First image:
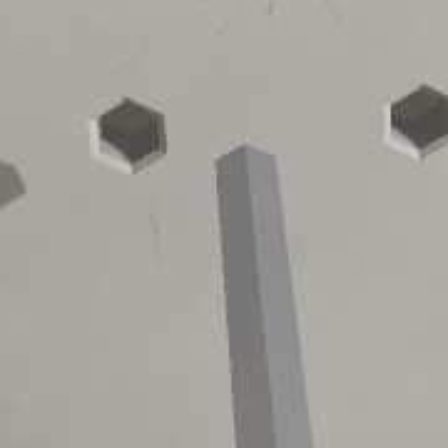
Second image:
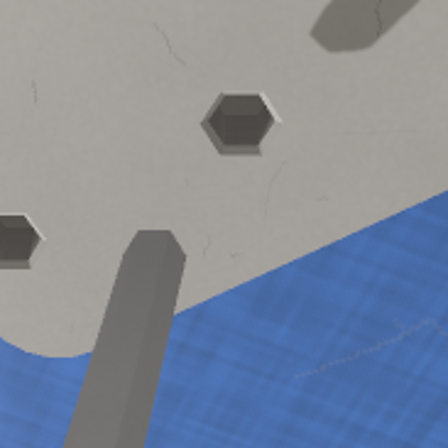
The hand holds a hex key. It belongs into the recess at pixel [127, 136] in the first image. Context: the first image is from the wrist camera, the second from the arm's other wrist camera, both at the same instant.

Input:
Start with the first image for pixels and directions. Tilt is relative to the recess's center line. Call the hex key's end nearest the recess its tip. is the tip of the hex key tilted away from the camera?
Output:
no

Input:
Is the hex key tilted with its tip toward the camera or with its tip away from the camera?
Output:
It's tilted 8° with its tip toward the camera.

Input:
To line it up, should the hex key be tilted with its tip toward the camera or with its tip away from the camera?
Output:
Tilt it 8° with its tip away from the camera.

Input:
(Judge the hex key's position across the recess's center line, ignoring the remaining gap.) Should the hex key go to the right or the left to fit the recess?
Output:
It should go to the left.

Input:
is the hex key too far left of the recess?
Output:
no

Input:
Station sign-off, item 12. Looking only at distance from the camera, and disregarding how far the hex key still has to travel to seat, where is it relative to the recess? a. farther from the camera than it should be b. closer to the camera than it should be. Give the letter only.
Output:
b

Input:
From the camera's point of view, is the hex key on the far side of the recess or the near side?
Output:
The near side

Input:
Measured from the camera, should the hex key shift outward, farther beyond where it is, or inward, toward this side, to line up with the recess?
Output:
Outward
